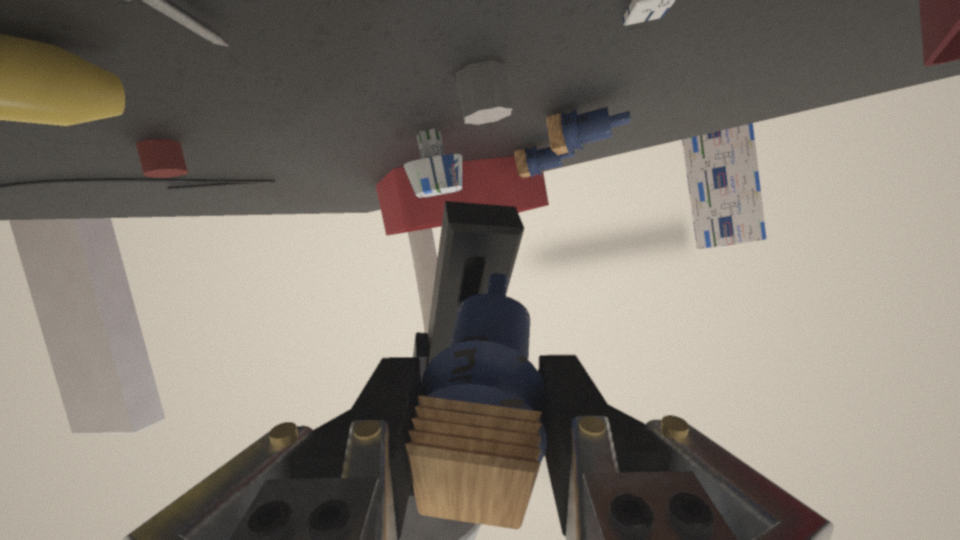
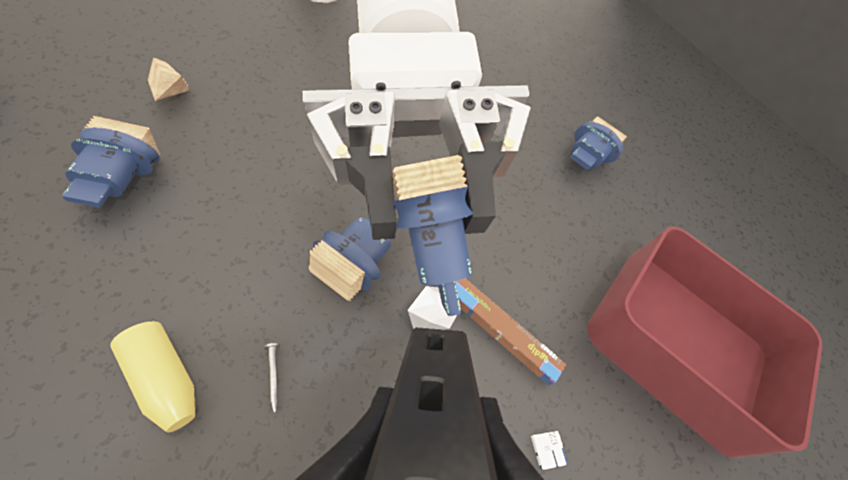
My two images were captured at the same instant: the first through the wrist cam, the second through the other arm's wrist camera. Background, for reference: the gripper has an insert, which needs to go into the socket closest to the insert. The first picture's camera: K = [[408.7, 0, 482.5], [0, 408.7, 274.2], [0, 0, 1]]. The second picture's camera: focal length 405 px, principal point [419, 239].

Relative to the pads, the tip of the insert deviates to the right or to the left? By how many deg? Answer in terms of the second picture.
8 degrees right
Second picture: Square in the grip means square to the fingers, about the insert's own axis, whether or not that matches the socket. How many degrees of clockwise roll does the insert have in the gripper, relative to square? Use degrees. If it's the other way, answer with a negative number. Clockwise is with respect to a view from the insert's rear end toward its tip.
2
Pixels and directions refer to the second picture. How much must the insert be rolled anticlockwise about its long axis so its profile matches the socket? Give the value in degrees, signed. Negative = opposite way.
-8
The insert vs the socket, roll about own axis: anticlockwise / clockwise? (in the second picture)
anticlockwise
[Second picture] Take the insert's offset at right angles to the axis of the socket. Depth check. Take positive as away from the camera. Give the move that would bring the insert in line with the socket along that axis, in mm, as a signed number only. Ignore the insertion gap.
-6
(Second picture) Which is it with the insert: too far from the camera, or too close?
Too far from the camera, 6 mm.
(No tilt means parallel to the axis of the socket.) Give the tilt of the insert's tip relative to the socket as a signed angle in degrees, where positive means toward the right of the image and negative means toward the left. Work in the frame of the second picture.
+15°
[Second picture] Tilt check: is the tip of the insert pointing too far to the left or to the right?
right
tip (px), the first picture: [497, 296]
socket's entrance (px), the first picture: [472, 283]
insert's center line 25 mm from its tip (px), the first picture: [488, 358]
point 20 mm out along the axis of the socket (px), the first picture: [480, 323]
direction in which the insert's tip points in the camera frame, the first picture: [0.12, -0.66, 0.74]
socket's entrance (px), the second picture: [435, 341]
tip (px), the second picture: [451, 309]
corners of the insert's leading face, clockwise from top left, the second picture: [441, 304], [453, 302], [461, 314], [448, 317]
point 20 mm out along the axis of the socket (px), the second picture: [438, 293]
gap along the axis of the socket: 13 mm
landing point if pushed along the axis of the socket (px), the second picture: [448, 339]
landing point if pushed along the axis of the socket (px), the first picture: [490, 272]
